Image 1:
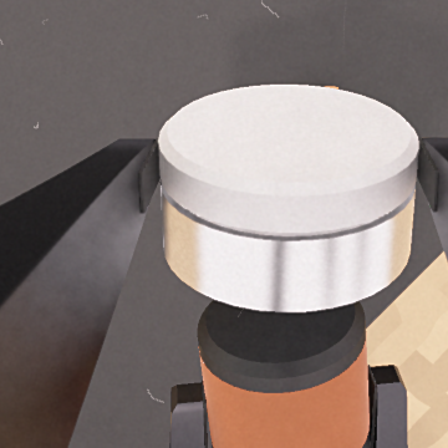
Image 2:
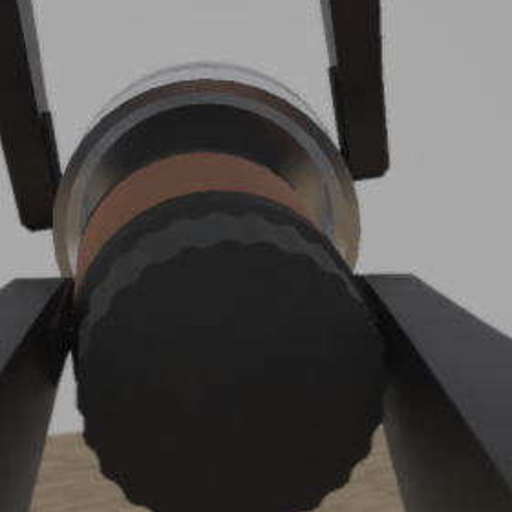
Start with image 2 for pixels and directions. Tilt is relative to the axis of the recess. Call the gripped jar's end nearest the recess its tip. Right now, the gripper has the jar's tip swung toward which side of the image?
Left
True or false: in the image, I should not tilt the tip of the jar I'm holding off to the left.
True
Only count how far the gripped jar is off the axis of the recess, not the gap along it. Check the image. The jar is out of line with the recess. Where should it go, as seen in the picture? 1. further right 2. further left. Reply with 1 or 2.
1
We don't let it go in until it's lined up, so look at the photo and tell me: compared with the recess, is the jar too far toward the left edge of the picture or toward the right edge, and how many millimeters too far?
Toward the left edge, 1.1 mm
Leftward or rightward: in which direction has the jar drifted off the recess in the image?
Leftward
